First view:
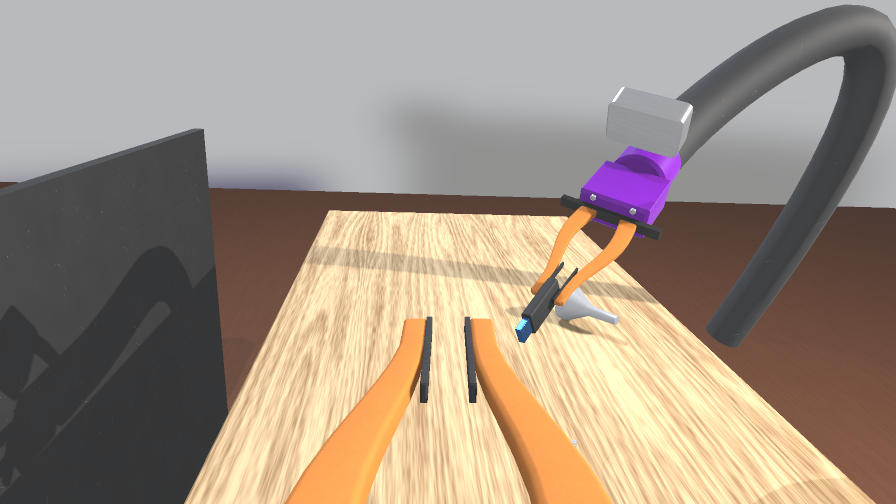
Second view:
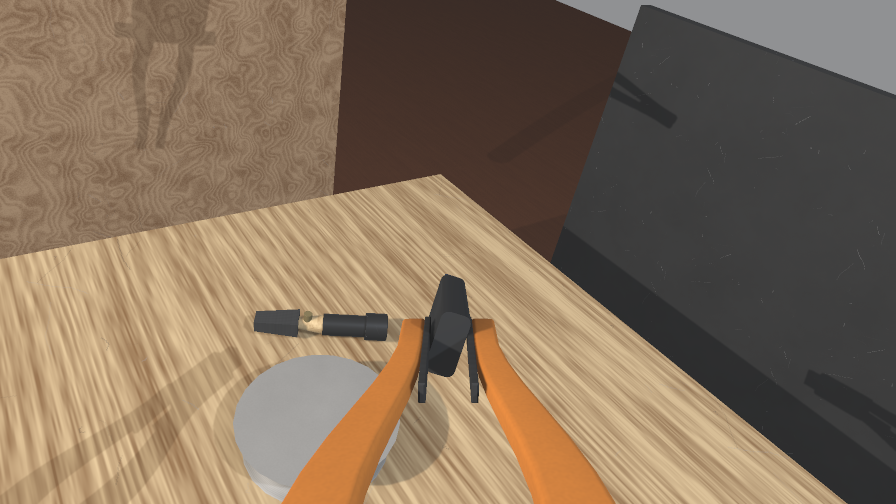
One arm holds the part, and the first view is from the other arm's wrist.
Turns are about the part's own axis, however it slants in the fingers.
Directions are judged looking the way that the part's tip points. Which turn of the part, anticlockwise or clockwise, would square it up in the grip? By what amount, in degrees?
anticlockwise, 18°

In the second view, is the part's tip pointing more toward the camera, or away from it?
away

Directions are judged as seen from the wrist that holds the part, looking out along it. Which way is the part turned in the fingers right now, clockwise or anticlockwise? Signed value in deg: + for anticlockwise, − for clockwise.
-18

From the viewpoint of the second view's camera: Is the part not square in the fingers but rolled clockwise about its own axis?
yes
